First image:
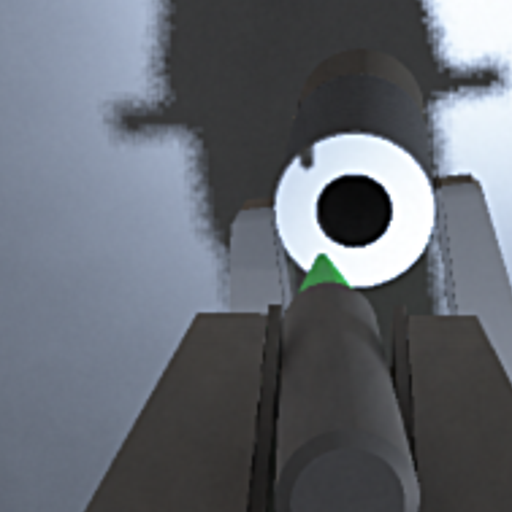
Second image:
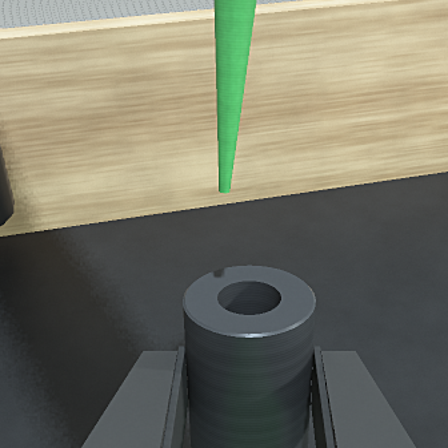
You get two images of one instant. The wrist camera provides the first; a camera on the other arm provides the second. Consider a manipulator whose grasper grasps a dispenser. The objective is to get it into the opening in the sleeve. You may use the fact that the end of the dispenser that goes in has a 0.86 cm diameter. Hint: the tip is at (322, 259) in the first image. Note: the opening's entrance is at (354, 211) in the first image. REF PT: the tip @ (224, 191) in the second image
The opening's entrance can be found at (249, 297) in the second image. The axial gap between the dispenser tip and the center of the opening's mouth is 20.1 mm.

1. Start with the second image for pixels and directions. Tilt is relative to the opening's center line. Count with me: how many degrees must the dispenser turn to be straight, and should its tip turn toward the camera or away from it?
7 degrees, away from the camera.
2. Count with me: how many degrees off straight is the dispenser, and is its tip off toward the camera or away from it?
7 degrees, toward the camera.
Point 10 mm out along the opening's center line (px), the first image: (353, 230)
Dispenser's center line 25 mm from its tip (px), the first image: (325, 292)
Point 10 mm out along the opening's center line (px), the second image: (249, 246)
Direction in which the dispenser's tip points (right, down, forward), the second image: [-0.07, 0.90, 0.44]
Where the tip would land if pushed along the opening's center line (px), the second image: (226, 299)
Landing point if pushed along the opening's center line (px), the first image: (327, 218)
